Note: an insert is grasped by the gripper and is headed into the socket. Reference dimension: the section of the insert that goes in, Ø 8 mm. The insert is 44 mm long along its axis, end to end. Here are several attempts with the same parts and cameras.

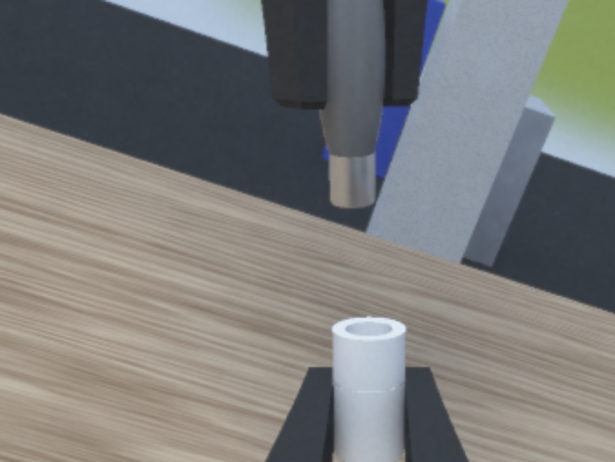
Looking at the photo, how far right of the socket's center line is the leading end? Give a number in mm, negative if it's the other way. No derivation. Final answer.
-2.8
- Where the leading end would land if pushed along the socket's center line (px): (353, 319)
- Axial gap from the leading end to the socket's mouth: 22.0 mm

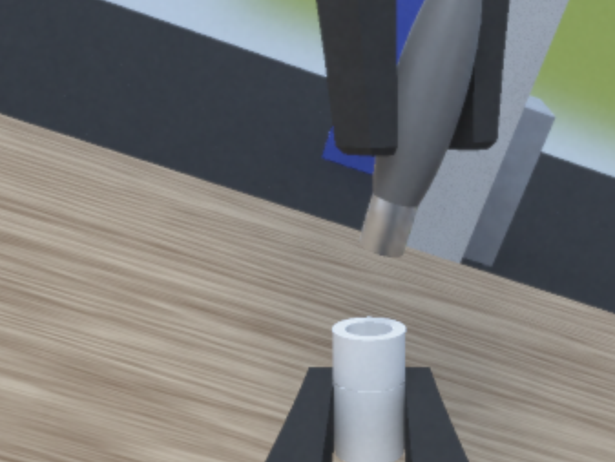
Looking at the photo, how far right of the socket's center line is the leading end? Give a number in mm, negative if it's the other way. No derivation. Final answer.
2.1
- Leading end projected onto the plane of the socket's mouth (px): (380, 334)
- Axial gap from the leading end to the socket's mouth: 15.4 mm

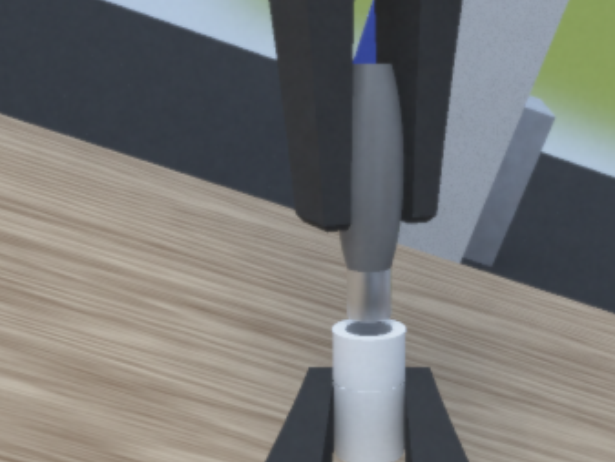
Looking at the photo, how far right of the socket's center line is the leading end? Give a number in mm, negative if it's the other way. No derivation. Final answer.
0.0
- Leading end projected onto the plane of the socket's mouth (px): (369, 328)
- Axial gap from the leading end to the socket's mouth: 2.3 mm

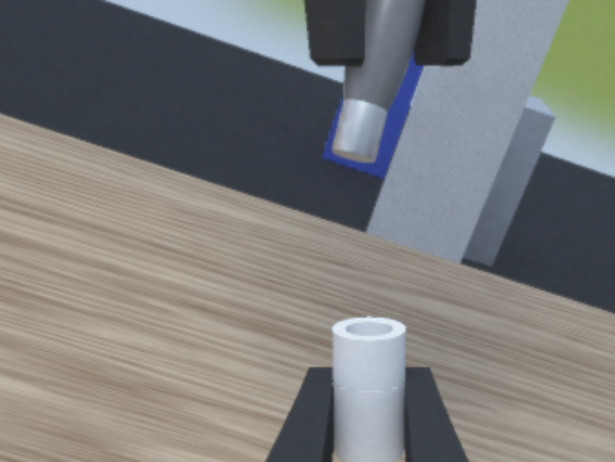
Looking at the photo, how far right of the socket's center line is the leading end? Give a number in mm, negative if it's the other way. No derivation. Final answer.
-2.7
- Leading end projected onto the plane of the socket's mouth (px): (354, 317)
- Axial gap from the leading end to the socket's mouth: 30.0 mm

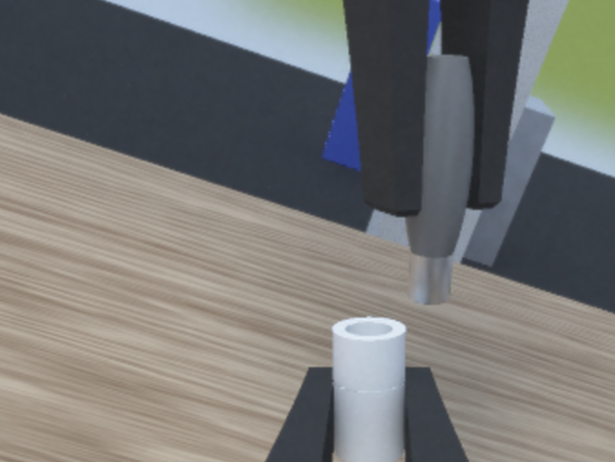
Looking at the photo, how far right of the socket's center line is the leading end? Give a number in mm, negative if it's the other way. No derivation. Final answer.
10.8
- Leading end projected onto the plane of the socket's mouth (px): (428, 316)
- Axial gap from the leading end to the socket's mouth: 3.7 mm
